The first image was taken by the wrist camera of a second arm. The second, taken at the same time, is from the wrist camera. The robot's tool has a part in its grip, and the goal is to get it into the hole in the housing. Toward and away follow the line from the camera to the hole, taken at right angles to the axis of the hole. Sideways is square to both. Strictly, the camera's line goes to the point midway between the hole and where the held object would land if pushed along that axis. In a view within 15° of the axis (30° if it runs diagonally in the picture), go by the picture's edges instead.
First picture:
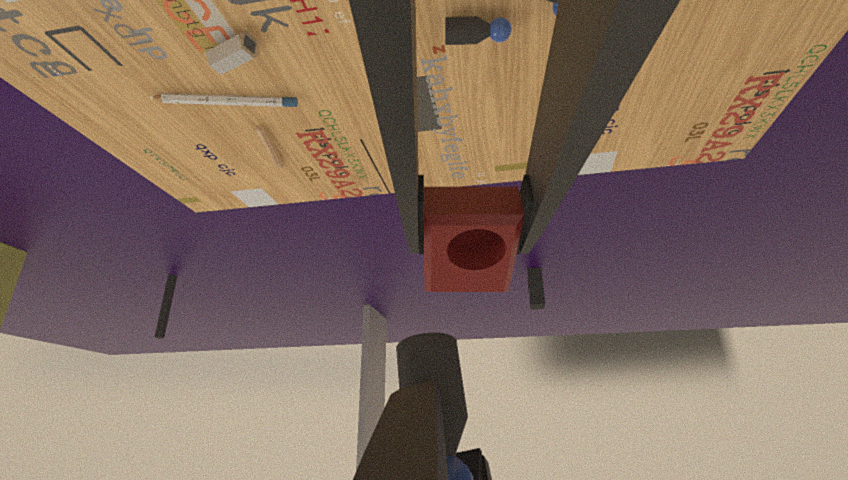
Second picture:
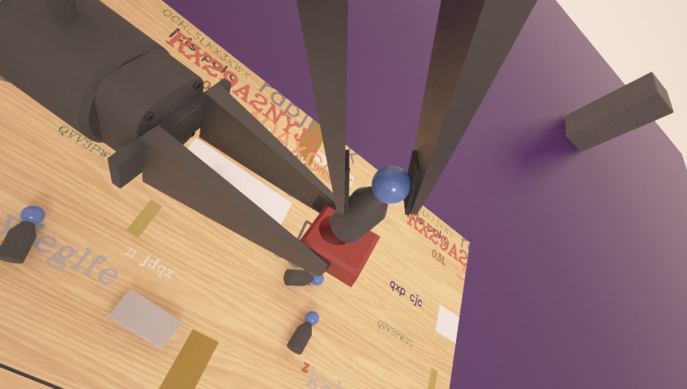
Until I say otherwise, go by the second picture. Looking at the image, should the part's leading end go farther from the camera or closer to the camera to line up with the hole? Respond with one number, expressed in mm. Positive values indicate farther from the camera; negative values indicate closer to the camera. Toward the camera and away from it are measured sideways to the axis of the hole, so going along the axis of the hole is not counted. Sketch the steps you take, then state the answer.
The second picture: leading end at (345, 226), hole at (335, 230)
The first picture: leading end at (426, 343), hole at (476, 250)
Let g be the gap along the axis, d the offset away from the second picture's camera, and s the offset to the right in the second picture
s ≈ 3.8 mm
In the second picture it looks 3.3 mm out along the axis: 0.56 g + 0.83 d - 0.01 s = 3.3
In the first picture it looks 24.5 mm out along the axis: 0.73 g + 0.02 d + 0.69 s = 24.5
Solving: g = 30.4 mm, d = -16.5 mm
Answer: 16.5
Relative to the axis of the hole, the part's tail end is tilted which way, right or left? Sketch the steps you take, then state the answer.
Leading end at (345, 226)
30 mm back along its center line: (381, 193)
If it were straight, that would be at (364, 188)
The difference has a component of 17.7 px right
At about 2.47 px/mm, that's 17.7 / 2.47 = 7.2 mm
Its tail end leans asin(7.2 / 30) = 14° that way, so its leading end points left
Answer: Right
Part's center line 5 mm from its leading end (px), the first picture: (428, 360)
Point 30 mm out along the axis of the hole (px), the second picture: (350, 199)
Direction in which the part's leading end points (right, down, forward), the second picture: [-0.49, 0.52, 0.70]
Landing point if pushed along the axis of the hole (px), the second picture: (330, 256)
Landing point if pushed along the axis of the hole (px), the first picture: (426, 262)
